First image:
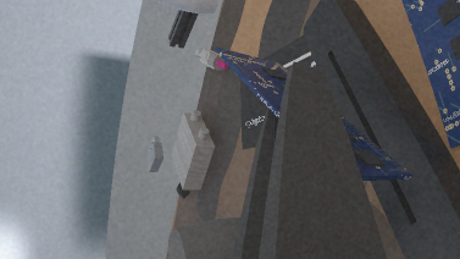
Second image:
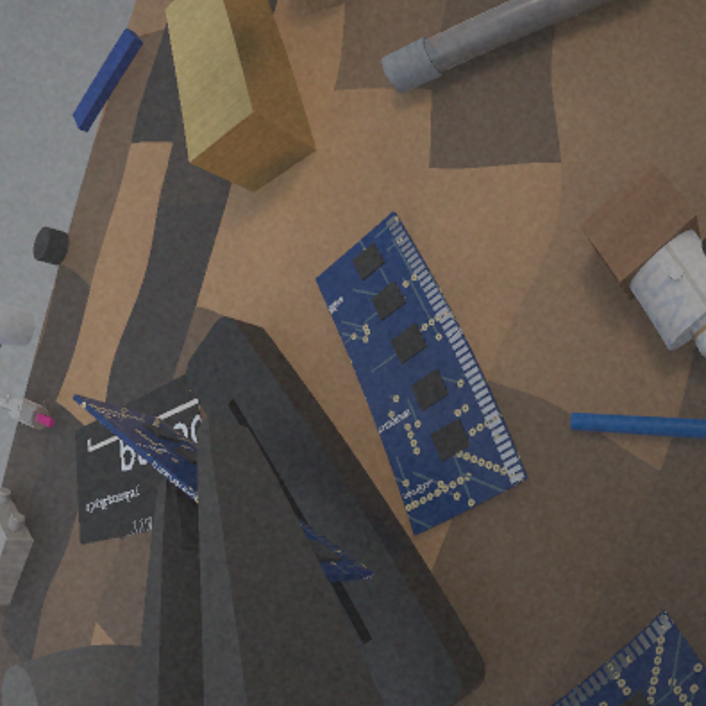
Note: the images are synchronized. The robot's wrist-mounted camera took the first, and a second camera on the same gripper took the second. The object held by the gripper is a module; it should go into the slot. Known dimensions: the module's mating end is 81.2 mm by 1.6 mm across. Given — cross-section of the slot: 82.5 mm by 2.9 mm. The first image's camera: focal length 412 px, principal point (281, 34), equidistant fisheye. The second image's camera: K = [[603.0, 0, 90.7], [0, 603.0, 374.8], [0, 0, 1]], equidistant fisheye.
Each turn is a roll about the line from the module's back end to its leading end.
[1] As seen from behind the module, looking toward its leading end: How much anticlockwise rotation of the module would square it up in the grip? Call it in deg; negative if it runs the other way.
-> -21
